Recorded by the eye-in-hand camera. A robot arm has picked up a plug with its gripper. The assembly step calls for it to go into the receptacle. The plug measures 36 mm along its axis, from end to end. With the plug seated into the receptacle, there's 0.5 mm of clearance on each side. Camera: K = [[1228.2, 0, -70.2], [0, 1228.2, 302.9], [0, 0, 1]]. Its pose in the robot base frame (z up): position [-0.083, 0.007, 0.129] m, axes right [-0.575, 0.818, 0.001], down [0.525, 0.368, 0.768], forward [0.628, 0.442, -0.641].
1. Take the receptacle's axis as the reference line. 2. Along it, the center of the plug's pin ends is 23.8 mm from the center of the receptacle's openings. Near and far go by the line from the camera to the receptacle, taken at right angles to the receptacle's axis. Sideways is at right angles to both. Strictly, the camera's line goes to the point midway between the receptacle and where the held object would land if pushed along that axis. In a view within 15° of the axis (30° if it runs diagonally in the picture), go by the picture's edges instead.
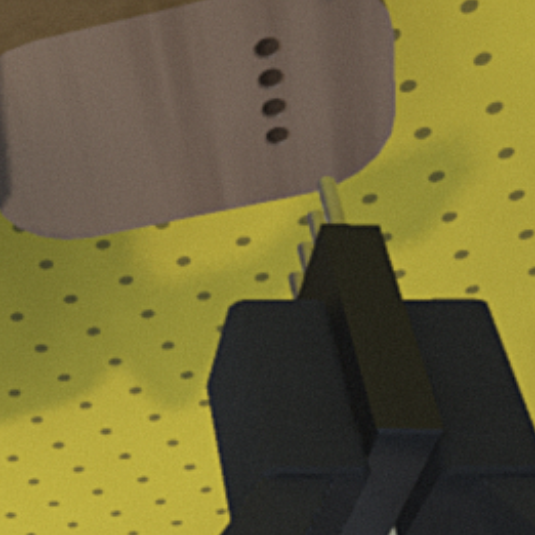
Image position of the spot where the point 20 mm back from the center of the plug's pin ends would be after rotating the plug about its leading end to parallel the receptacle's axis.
(348, 370)
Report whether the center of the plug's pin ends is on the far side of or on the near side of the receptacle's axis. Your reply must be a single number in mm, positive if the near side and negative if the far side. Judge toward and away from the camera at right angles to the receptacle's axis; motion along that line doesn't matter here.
-0.4
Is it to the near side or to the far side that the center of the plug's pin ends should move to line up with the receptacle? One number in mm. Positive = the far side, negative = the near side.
-0.4
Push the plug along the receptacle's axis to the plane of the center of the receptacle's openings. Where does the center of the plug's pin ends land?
(273, 96)
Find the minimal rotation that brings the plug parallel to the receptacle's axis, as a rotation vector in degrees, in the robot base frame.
[-2, 1, 0]
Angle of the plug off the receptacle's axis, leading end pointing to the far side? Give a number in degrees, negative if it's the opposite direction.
2
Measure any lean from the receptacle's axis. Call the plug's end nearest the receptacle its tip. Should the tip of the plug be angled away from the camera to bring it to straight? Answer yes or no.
no
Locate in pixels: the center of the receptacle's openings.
(272, 94)
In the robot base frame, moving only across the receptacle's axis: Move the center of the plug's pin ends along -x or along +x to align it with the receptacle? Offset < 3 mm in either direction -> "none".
none
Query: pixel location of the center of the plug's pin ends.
(310, 231)
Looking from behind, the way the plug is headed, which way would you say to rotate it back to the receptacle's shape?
Counterclockwise.
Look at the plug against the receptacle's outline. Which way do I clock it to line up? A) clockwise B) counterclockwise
B
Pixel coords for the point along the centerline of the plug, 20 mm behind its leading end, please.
(345, 366)
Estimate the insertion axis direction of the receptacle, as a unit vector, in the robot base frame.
[0.00, 0.00, -1.00]
